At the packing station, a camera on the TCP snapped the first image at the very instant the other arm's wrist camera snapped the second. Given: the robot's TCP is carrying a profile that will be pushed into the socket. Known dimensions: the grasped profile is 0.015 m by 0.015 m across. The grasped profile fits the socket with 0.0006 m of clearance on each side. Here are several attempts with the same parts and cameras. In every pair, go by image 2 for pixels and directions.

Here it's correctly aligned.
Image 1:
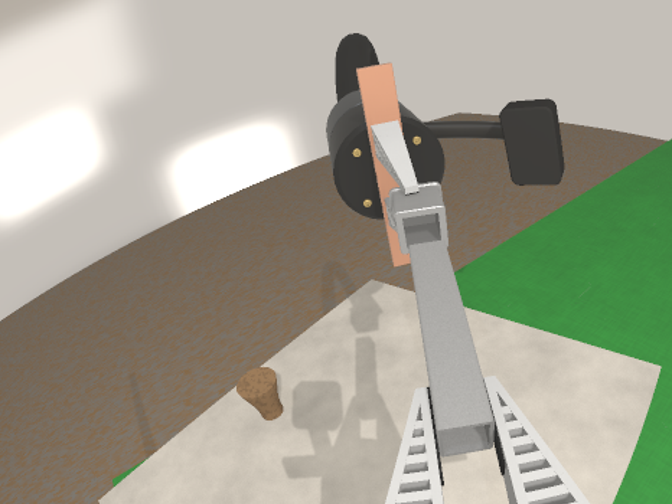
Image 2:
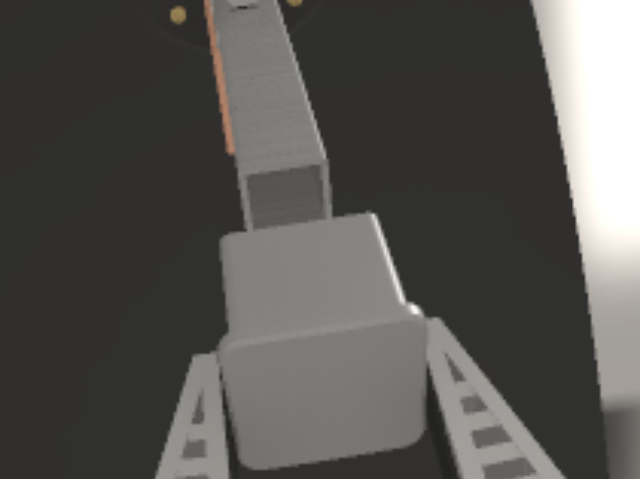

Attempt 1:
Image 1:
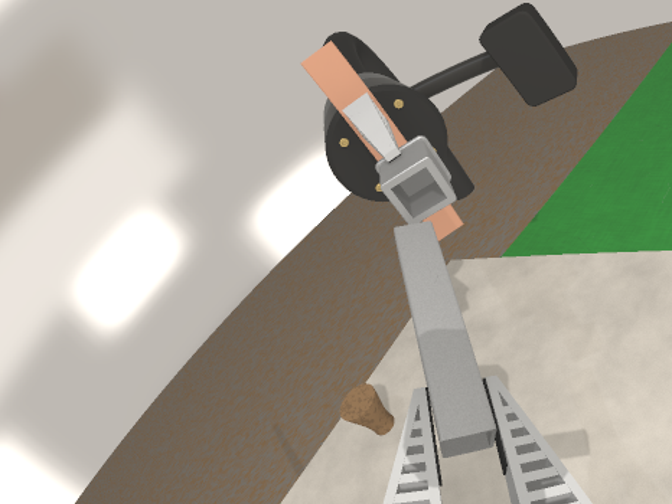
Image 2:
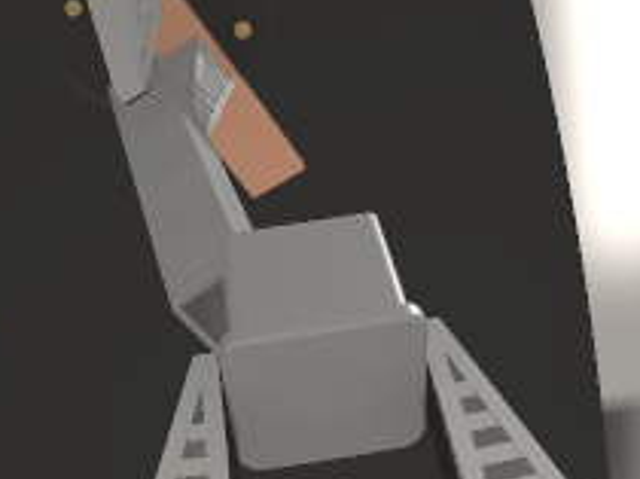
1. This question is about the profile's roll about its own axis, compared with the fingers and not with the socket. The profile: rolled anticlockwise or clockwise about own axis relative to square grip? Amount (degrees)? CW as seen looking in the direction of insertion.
0°
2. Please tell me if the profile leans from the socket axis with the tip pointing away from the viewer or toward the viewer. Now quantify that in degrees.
Toward, 1°
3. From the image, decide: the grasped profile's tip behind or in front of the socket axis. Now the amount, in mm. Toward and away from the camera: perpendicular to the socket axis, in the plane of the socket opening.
Behind, 10.5 mm
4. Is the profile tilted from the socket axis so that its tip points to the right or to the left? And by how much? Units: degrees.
Right, 10°

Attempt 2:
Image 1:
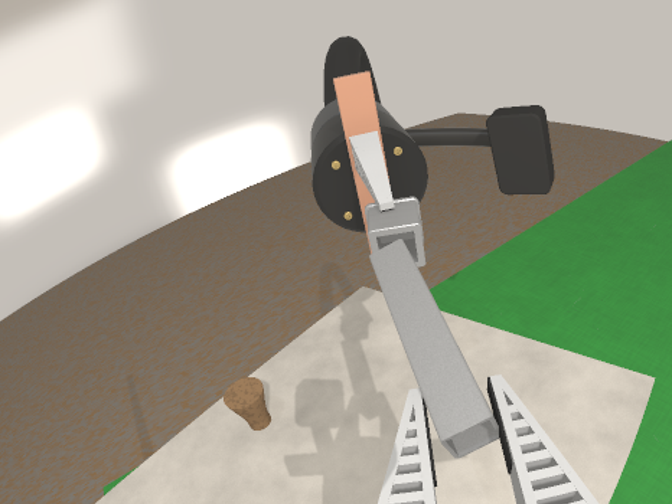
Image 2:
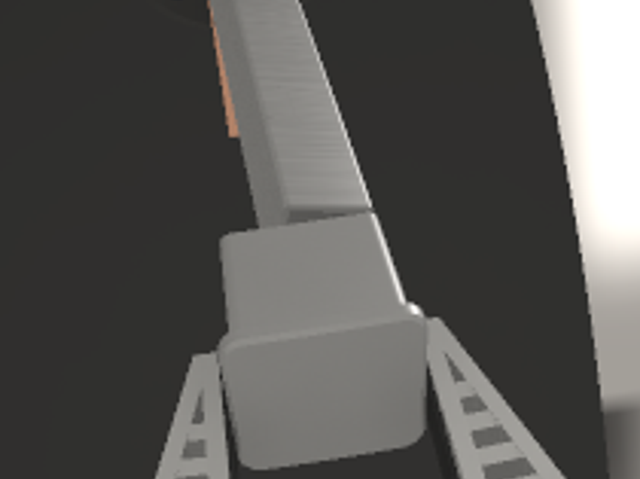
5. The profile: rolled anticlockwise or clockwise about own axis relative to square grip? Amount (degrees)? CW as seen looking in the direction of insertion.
Anticlockwise, 16°
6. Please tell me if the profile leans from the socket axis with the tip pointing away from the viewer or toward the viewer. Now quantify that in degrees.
Away, 11°
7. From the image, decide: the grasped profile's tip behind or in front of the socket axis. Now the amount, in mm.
Behind, 2.8 mm
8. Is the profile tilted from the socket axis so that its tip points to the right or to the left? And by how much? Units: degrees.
Right, 1°

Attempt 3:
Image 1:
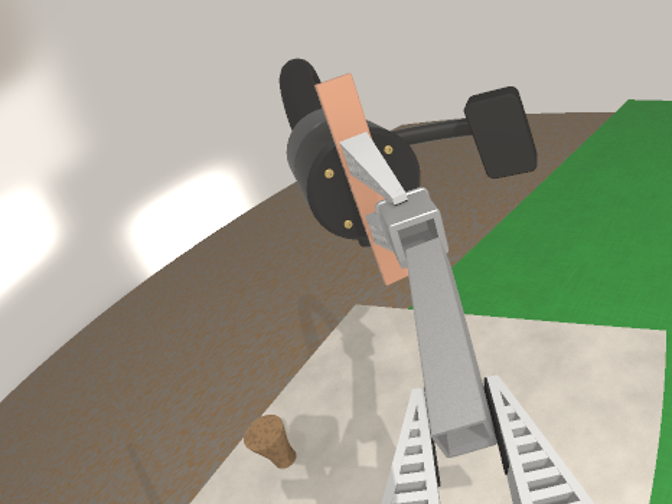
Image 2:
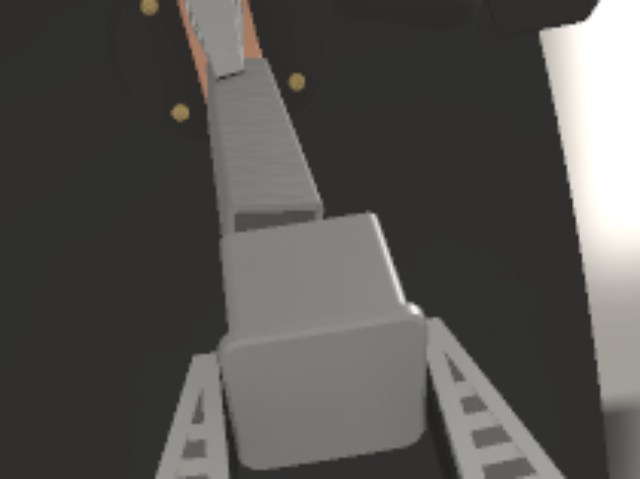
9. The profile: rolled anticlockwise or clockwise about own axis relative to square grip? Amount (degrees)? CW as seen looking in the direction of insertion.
Anticlockwise, 14°
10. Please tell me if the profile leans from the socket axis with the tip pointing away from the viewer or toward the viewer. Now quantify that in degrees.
Toward, 10°
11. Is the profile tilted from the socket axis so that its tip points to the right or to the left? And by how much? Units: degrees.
Right, 2°
